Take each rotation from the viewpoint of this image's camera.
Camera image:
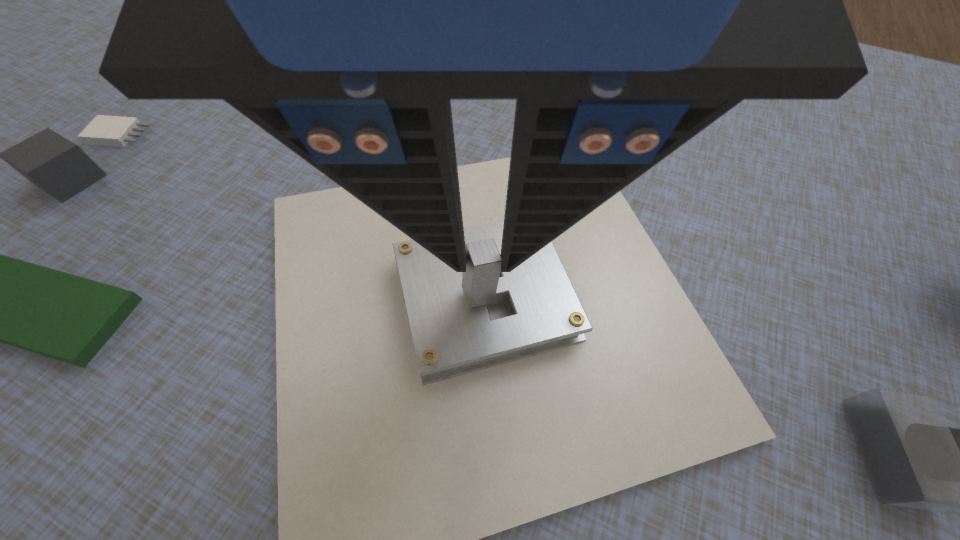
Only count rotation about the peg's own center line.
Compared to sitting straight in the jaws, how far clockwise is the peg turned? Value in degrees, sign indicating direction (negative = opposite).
-17
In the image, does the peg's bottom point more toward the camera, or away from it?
away
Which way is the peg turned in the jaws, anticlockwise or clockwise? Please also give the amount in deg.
17° anticlockwise
